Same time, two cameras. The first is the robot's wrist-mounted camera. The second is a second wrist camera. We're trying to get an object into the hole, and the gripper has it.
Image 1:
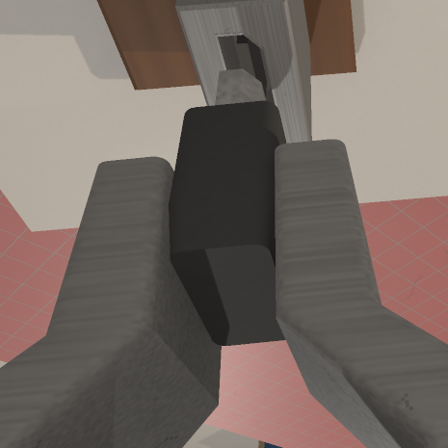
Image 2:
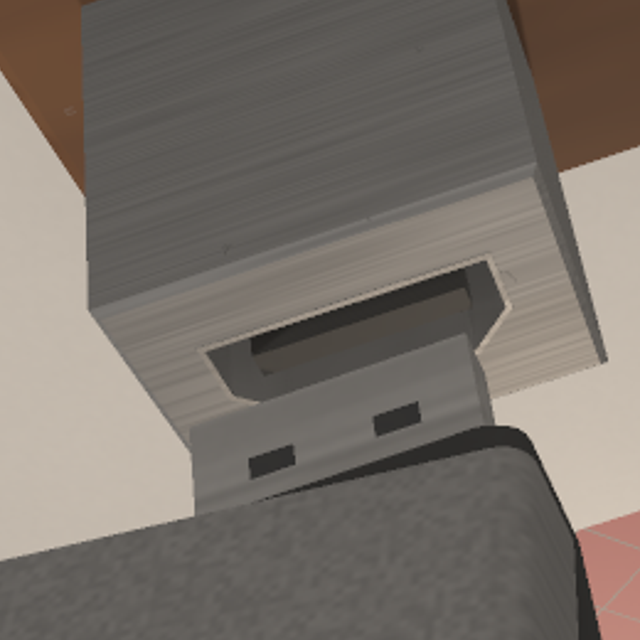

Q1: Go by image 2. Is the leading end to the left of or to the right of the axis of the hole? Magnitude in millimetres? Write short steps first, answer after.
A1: Leading end at (345, 409), hole at (364, 343)
Gap along the axis ≈ 4.1 mm
Pushed straight in, it lands at (337, 352)
Its miss has a component of 28.2 px to the left
Scale that way ≈ 20.45 px/mm
Offset = 28.2 / 20.45 = 1.4 mm
Answer: 1.4 mm left
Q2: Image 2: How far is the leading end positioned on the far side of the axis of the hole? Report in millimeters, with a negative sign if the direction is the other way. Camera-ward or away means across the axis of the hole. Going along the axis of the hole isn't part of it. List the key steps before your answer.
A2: Image 2: leading end at (345, 409), hole at (364, 343)
Image 1: leading end at (252, 116), hole at (251, 86)
Let g be the gap along the axis, d the offset away from image 2's camera, and s the offset to the right in image 2
s ≈ -1.4 mm
In image 2 it looks 3.0 mm out along the axis: 0.65 g + 0.76 d + 0.01 s = 3.0
In image 1 it looks 0.4 mm across the axis (right is positive): 1.0 d + 0.02 s = 0.4
Solving: g = 4.1 mm, d = 0.4 mm
Answer: 0.4
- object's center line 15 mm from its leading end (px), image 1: (245, 202)
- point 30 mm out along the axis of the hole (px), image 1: (237, 271)
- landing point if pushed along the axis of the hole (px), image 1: (253, 95)
